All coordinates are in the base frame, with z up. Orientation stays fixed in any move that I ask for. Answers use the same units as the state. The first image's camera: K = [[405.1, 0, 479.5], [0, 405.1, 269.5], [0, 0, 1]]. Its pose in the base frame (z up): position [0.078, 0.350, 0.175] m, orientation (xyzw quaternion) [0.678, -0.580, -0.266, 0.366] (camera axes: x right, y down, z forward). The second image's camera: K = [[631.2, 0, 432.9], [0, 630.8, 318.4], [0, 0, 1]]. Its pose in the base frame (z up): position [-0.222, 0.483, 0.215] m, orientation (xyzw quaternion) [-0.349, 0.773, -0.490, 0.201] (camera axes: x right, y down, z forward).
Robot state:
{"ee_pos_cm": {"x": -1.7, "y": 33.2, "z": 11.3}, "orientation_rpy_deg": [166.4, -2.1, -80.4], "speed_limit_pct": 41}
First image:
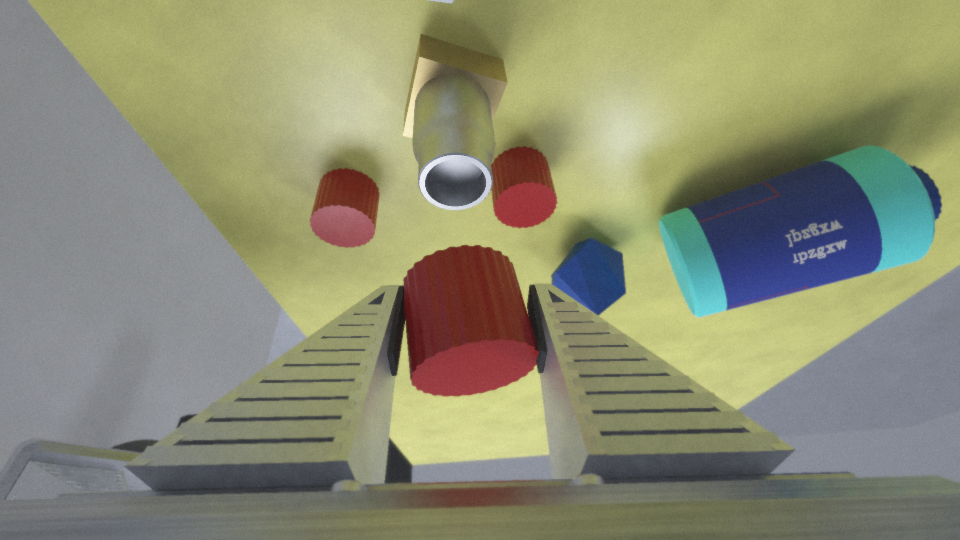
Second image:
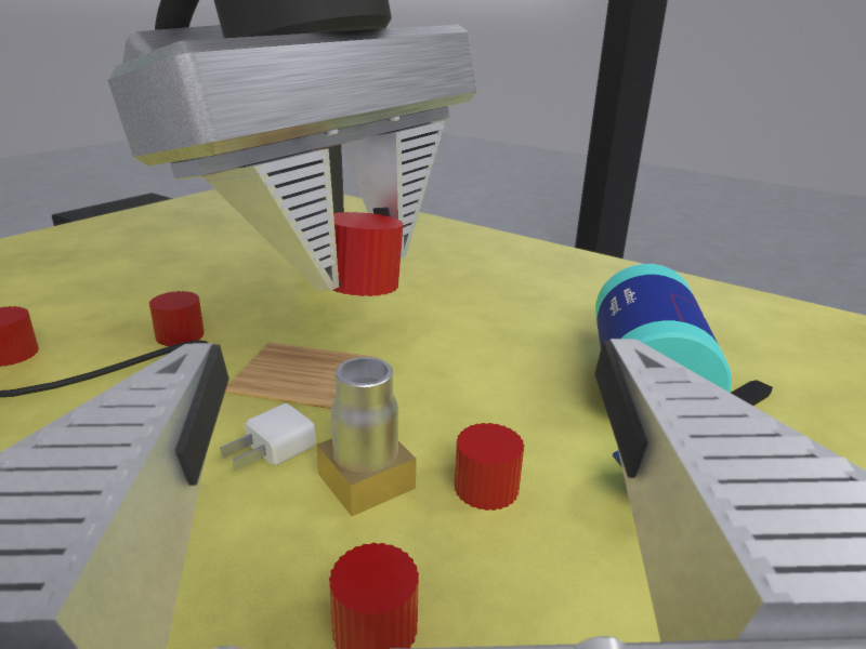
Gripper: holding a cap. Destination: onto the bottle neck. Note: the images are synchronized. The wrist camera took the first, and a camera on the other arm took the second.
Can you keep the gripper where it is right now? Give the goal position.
{"x": -1.7, "y": 33.2, "z": 11.3}
